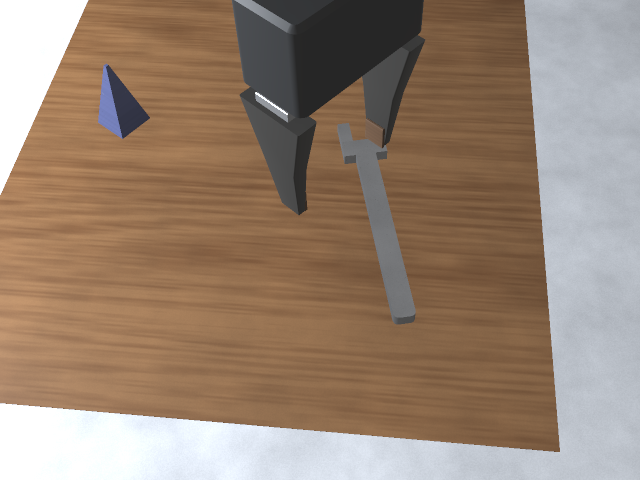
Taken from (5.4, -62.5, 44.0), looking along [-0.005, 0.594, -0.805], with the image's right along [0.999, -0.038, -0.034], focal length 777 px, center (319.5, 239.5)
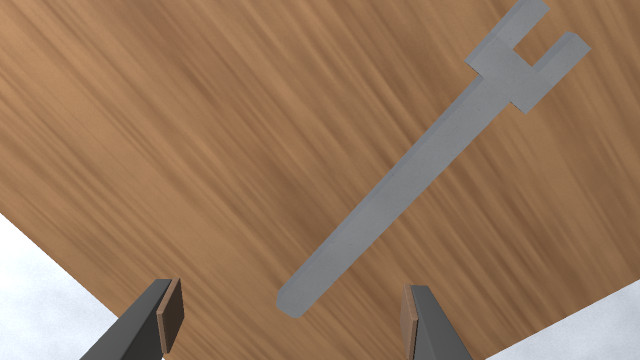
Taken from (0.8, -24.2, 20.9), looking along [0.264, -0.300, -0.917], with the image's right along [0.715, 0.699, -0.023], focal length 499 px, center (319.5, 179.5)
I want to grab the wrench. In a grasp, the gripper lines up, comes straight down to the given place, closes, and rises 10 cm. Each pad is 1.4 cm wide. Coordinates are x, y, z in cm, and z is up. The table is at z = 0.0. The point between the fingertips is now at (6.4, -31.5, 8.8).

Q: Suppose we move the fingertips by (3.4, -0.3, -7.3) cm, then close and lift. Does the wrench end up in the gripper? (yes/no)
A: no

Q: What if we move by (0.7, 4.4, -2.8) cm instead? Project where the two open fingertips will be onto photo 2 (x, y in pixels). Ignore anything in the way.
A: (307, 178) and (507, 183)

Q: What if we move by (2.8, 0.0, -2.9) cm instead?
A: (265, 293) and (443, 298)

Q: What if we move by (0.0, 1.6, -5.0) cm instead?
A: (244, 192) and (415, 196)
